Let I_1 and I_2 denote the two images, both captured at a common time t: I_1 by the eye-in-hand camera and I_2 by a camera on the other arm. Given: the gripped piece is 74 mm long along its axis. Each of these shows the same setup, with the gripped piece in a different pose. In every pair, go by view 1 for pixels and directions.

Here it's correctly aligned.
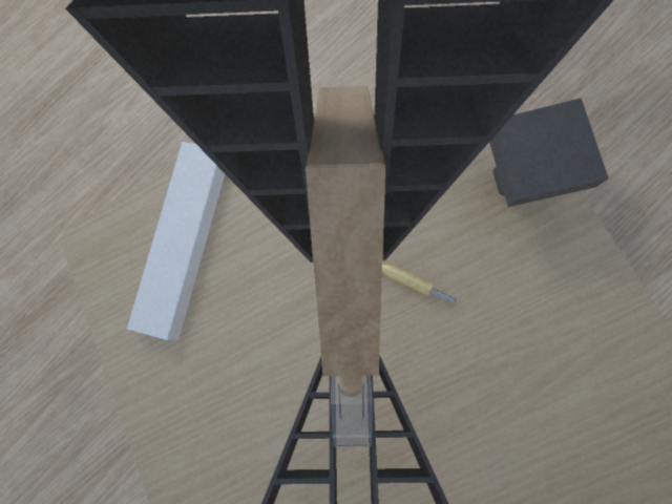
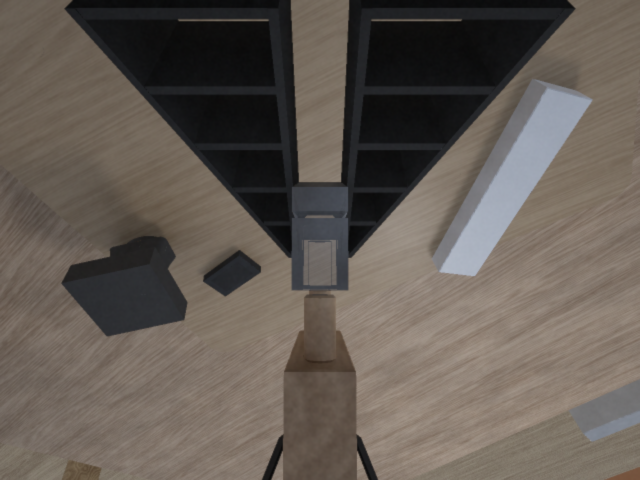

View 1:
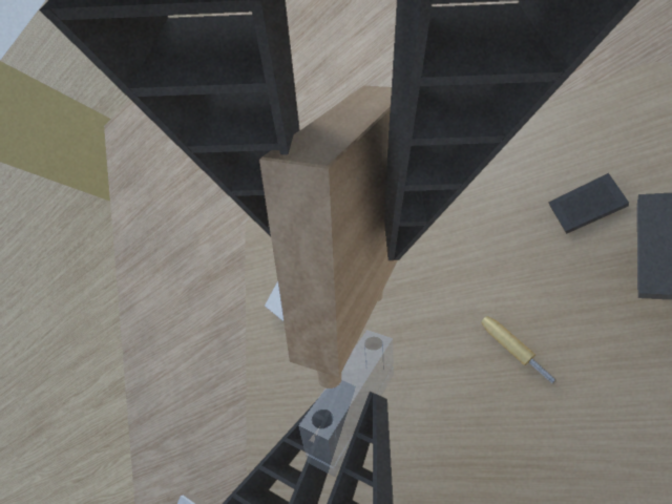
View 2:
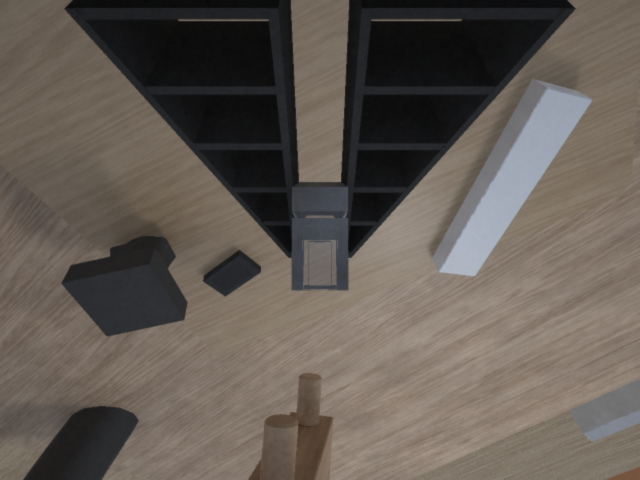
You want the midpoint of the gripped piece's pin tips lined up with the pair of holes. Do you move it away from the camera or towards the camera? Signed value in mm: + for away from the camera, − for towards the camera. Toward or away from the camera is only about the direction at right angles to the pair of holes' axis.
6

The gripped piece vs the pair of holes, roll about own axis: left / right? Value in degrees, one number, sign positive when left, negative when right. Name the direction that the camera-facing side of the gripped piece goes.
-8

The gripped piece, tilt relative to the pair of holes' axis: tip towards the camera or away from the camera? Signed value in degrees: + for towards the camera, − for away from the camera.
-2

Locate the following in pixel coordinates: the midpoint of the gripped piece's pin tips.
(353, 334)

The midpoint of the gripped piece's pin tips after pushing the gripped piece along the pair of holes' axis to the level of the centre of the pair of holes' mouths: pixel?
(359, 388)

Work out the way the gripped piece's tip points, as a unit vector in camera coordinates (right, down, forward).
[0.04, 0.82, 0.57]

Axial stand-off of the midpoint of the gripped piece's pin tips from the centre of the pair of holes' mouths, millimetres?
28 mm

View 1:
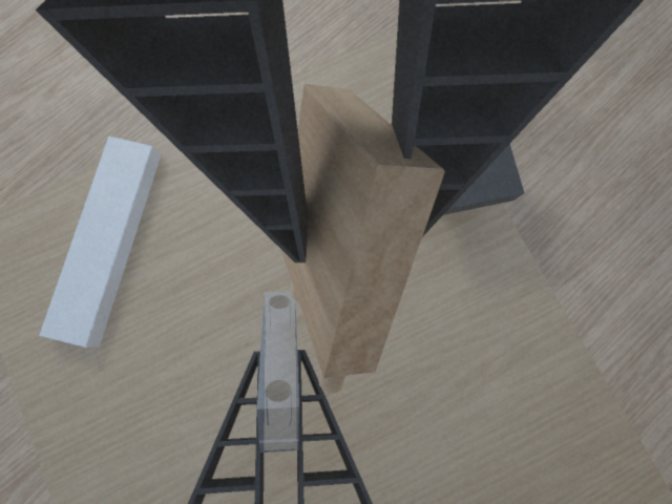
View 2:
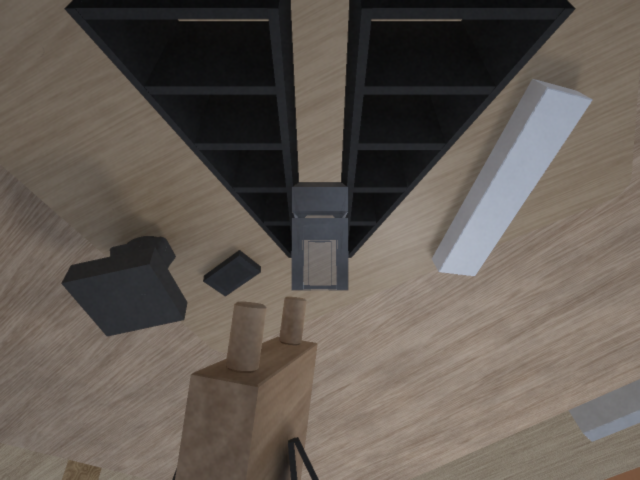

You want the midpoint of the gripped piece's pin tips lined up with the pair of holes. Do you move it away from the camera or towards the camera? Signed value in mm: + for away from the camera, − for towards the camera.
1

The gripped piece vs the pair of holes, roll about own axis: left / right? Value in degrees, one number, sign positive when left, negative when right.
-11

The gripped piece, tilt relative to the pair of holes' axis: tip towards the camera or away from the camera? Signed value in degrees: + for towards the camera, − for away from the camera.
0

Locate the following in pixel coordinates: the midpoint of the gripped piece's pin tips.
(313, 335)

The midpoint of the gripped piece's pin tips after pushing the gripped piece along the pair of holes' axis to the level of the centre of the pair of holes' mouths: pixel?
(313, 342)

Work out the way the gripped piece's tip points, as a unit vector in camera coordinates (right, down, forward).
[-0.18, 0.82, 0.54]

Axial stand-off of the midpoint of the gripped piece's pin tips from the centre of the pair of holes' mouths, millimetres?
3 mm
